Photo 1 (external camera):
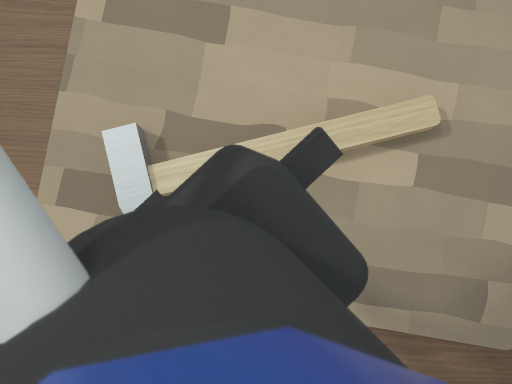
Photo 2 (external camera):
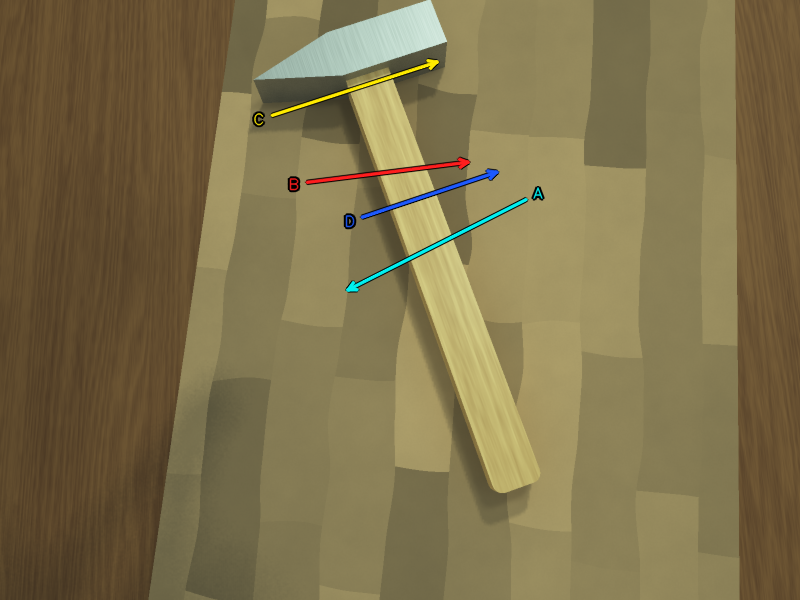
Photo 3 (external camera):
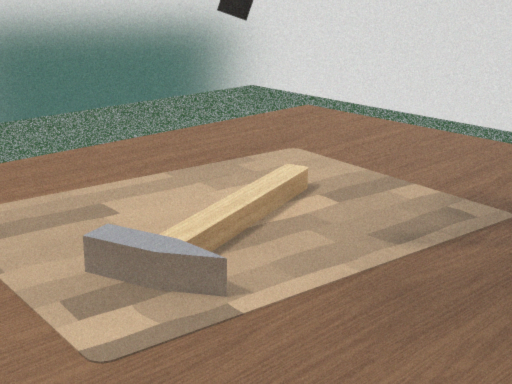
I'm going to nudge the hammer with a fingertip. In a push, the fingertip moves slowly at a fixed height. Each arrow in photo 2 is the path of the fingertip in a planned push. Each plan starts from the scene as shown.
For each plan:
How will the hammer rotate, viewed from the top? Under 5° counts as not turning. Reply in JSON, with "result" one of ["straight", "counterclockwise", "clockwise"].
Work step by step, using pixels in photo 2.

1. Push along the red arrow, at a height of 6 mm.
Center of mass: [375, 83]
Path: [307, 182] to [467, 162]
Looking along the push, its line passes 53 mm right of the center of mass.
Pushing on the right turns it counterclockwise.
Answer: {"result": "counterclockwise"}

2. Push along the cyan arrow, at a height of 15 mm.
Center of mass: [375, 83]
Path: [526, 199] to [348, 289]
Looking along the push, its line passes 105 mm left of the center of mass.
Pushing on the left turns it clockwise.
Answer: {"result": "clockwise"}
